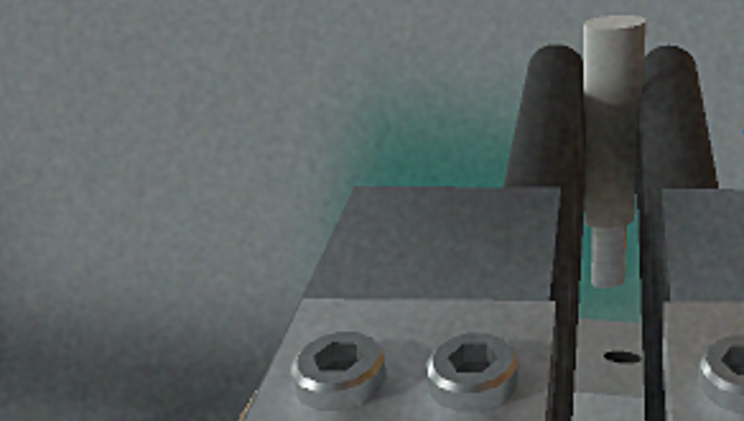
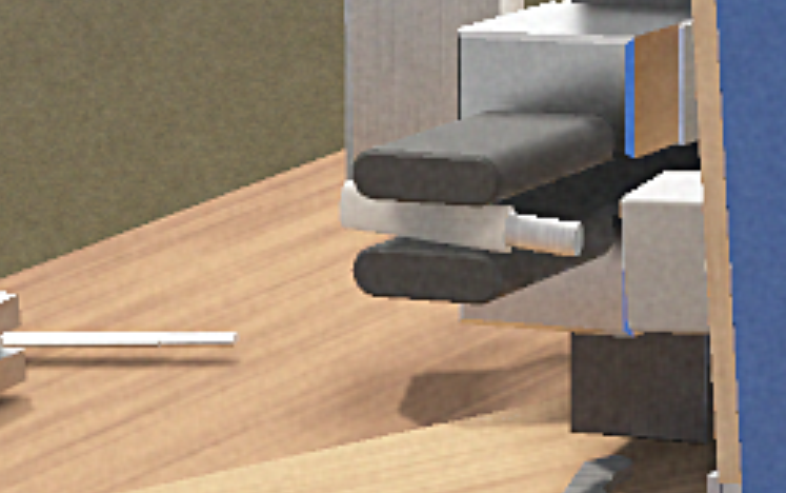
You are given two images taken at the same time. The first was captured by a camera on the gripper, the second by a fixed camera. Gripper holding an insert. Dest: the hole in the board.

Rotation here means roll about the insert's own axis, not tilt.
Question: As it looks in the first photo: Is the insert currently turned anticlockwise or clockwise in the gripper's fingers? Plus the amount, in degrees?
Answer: anticlockwise, 7.3 deg
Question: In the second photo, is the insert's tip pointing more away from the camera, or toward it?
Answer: toward
